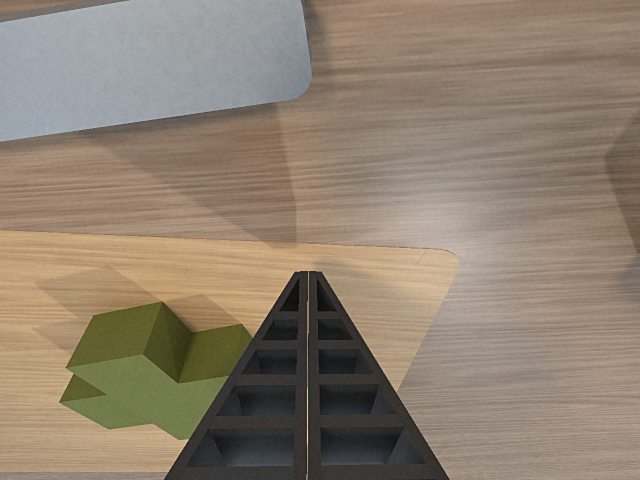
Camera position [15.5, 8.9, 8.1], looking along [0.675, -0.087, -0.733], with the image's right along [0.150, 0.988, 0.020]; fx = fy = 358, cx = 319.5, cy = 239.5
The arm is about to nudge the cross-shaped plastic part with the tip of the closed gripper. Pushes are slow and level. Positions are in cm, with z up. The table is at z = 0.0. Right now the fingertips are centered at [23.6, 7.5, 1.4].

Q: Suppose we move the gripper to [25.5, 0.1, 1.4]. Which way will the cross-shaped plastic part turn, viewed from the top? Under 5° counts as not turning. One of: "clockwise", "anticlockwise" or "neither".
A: anticlockwise

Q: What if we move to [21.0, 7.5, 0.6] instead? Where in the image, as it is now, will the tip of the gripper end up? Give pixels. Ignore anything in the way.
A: [291, 203]
